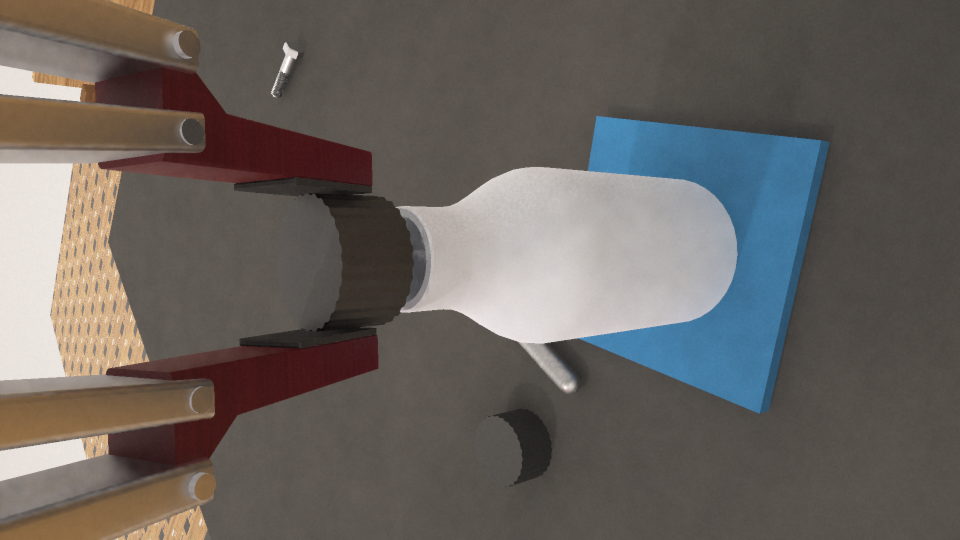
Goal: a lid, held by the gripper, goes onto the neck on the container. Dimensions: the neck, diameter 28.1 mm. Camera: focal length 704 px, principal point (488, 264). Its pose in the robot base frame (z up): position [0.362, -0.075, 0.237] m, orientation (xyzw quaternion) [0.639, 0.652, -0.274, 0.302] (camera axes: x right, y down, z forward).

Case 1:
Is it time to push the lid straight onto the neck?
Yes. It's lined up and straight, so guide it straight on.
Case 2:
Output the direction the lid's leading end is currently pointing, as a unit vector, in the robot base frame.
[0.00, 0.00, -1.00]
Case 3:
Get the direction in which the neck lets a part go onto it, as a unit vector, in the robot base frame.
[0.00, 0.00, -1.00]
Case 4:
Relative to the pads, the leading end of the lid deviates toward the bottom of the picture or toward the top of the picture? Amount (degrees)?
0°
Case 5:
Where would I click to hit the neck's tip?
(399, 259)
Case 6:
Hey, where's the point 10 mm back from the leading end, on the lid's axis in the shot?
(341, 261)
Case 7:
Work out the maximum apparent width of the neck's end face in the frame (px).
102 px
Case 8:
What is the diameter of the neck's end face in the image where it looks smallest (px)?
58 px
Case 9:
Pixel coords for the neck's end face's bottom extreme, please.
(401, 310)
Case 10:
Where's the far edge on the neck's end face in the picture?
(372, 260)
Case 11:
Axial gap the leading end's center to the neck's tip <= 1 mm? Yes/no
no
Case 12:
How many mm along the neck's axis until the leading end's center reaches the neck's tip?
7.5 mm
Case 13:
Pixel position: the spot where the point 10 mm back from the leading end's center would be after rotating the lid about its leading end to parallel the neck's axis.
(341, 261)
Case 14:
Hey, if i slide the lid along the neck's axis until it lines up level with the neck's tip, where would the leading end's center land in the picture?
(400, 259)
